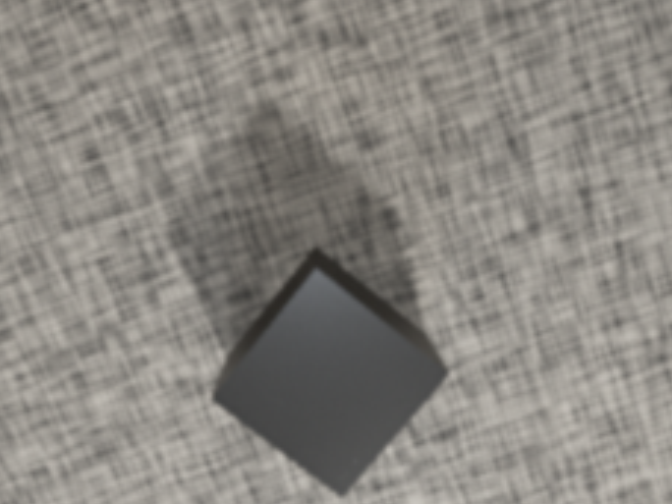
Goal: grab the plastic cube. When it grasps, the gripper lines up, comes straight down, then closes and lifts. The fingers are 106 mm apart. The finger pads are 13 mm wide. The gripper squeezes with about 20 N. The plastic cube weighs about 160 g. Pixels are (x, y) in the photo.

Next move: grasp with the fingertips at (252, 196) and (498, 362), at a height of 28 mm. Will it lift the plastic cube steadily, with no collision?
No
